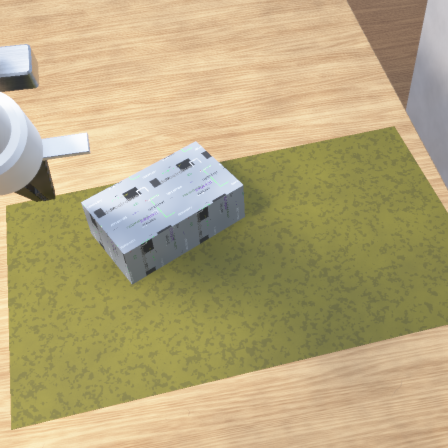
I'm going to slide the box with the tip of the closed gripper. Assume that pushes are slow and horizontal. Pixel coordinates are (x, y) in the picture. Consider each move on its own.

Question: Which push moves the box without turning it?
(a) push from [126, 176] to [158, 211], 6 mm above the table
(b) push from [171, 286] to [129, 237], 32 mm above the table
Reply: (a)

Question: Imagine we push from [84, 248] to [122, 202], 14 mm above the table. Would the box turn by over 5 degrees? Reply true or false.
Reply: true

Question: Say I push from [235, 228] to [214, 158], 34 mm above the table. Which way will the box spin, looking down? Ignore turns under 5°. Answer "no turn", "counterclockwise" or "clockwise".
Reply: counterclockwise

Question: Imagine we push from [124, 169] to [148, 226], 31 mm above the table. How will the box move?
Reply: It slides, and turns counterclockwise by about 40° (seen from above).

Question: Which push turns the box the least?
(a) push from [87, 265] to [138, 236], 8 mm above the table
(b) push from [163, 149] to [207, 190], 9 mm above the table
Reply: (a)
